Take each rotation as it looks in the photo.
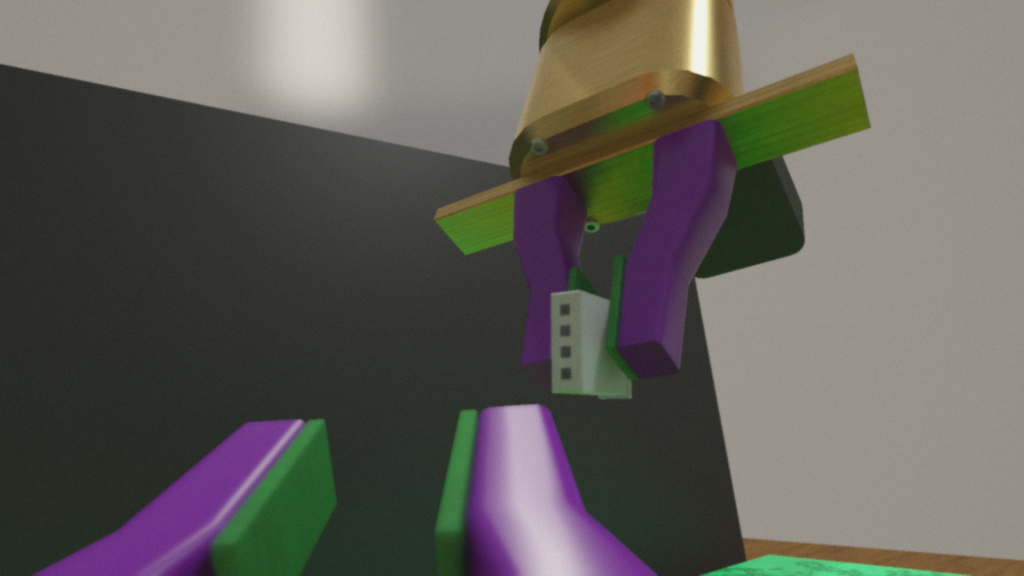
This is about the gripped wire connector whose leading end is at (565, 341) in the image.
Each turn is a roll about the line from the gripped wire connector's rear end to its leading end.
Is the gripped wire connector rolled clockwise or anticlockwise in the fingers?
clockwise
